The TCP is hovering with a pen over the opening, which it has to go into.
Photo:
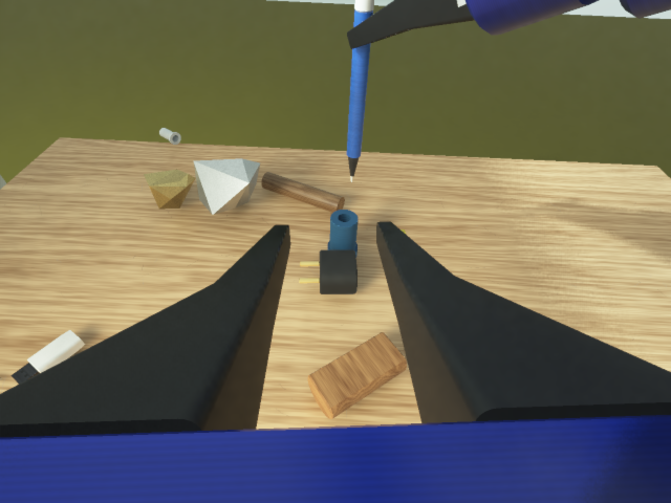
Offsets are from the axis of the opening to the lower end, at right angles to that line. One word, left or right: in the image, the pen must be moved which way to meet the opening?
left
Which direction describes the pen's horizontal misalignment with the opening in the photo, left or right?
Right
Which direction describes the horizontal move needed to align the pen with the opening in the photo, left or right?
Left
